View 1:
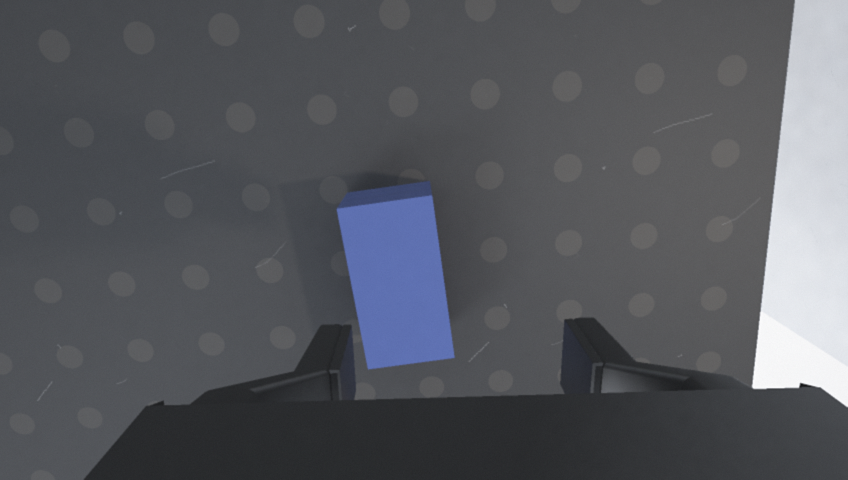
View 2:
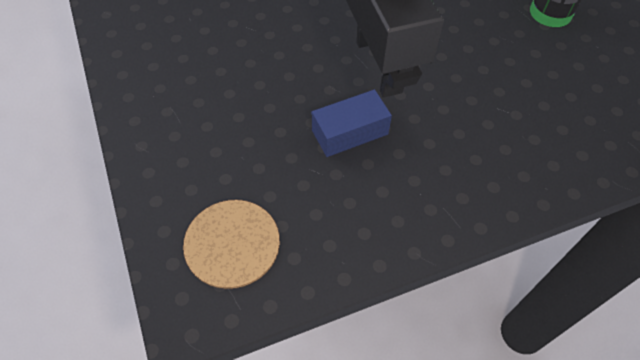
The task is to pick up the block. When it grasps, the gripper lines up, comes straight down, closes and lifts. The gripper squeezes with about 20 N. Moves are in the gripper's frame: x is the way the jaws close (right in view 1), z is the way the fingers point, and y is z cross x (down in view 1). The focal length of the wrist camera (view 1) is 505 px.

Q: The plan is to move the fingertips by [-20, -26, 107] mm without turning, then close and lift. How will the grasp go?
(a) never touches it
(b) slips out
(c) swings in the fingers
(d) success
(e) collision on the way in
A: d

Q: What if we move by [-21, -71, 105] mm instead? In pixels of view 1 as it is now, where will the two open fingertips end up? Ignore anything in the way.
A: [324, 89] and [456, 86]

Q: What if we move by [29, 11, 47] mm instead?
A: [449, 316] and [603, 312]

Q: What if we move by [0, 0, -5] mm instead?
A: [353, 367] and [568, 361]

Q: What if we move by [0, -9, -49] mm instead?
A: [319, 453] and [641, 443]

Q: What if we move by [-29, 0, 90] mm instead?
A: [312, 255] and [441, 252]

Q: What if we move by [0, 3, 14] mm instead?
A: [360, 341] and [548, 336]

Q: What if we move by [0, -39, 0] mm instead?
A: [344, 219] and [570, 213]
